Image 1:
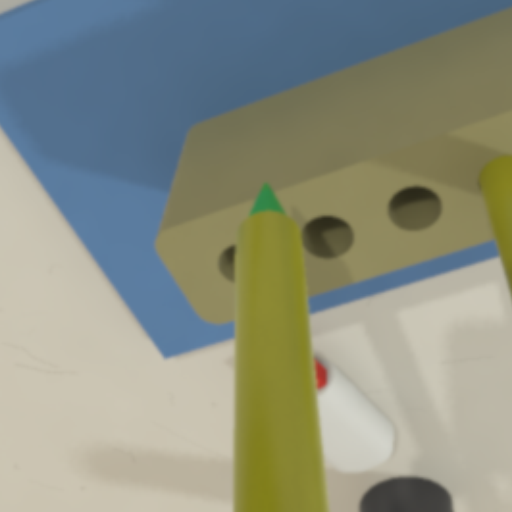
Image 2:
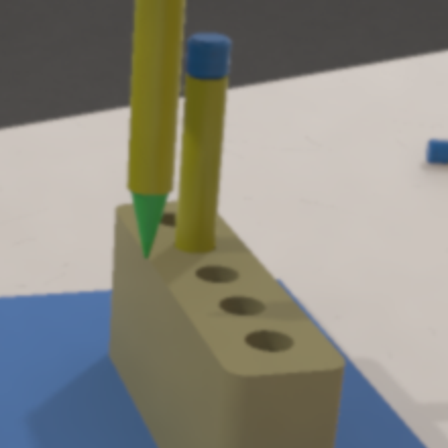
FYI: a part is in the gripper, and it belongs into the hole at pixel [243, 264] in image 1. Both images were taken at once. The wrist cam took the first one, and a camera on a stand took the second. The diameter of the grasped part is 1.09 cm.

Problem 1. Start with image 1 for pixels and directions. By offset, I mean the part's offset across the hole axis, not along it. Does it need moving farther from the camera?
Yes.
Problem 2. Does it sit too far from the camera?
No.
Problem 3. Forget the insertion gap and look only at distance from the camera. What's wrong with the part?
Too close to the camera.
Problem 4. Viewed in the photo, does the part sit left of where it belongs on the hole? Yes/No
No
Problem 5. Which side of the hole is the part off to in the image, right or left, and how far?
Right, 2.3 mm
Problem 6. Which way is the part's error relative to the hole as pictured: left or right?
Right
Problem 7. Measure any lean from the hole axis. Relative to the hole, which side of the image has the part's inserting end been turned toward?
Left
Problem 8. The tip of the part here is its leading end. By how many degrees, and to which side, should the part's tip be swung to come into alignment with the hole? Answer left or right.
5.0 degrees, right
